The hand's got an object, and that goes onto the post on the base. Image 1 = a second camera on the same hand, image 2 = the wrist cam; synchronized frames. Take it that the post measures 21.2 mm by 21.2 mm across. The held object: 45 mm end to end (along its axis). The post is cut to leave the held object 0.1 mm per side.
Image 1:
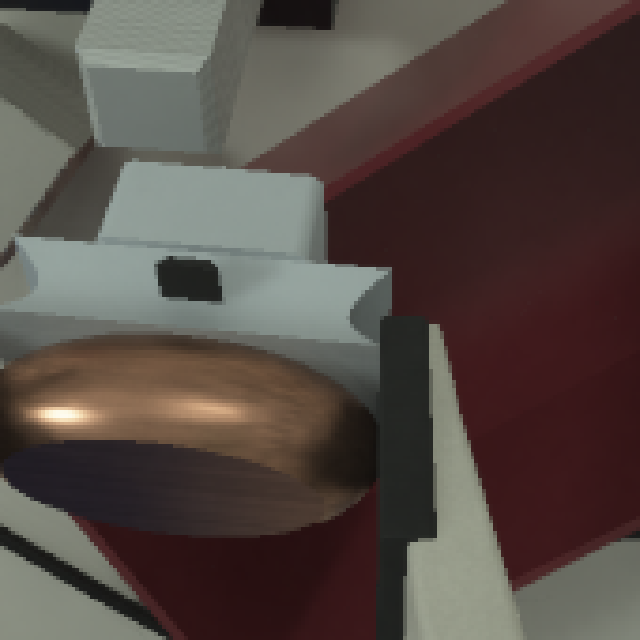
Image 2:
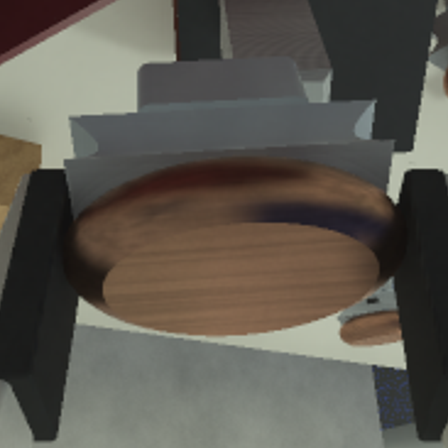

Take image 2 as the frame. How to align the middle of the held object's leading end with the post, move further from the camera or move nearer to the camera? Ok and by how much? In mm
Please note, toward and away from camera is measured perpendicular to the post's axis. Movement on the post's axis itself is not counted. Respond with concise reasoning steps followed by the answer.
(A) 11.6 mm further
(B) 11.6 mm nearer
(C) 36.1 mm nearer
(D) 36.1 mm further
Image 2: leading end at [218, 126], post at [283, 116]
Image 1: leading end at [230, 234], post at [148, 110]
Let g be the gap along the axis, d the offset away from image 2's camera, and s the offset to the right in image 2
s ≈ -13.8 mm
In image 2 it looks -1.1 mm out along the axis: 0.55 g + 0.83 d + 0.06 s = -1.1
In image 1 it looks 14.2 mm out along the axis: 0.7 g - 0.62 d + 0.35 s = 14.2
Solving: g = 16.9 mm, d = -11.6 mm
=> A
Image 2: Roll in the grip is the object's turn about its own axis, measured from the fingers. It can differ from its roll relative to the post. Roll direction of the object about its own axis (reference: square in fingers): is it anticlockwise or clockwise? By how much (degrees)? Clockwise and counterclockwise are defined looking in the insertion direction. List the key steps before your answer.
Across its leading end, its midline runs from [142, 131] to [292, 122]
Square in the fingers, that would run from [142, 131] to [292, 122]
So it's rolled about 0°
=> 0°
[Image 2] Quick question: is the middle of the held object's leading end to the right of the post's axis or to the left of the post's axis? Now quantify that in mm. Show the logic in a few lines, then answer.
Leading end at [218, 126], post at [283, 116]
Gap along the axis ≈ 17.0 mm
Pushed straight on, it lands at [213, 83]
Its miss has a component of 63.1 px to the left
Scale that way ≈ 4.57 px/mm
Offset = 63.1 / 4.57 = 13.8 mm
=> Left, 13.8 mm
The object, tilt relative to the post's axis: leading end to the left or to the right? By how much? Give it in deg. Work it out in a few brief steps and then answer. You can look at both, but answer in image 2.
Leading end at [218, 126]
30 mm back along its center line: [233, 222]
If it were straight, that would be at [229, 225]
The difference has a component of 4.7 px to the right
At about 5.95 px/mm, that's 4.7 / 5.95 = 0.8 mm
Its back end leans asin(0.8 / 30) = 2° that way, so its leading end points to the left
=> Left, 2°
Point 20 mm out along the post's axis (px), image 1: [118, 200]
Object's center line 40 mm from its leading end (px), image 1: [170, 459]
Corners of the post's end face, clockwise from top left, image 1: [86, 65], [196, 72], [206, 152], [103, 145]
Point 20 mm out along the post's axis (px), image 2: [295, 169]
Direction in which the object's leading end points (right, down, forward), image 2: [-0.11, -0.60, 0.79]
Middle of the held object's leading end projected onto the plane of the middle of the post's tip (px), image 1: [248, 158]
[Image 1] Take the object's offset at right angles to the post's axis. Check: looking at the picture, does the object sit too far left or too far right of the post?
Too far right
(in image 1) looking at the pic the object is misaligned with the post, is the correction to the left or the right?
to the left
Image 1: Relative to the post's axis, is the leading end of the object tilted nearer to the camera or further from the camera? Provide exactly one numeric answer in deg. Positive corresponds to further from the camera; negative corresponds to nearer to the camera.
-1
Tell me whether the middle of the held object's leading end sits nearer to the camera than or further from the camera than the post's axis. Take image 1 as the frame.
Further
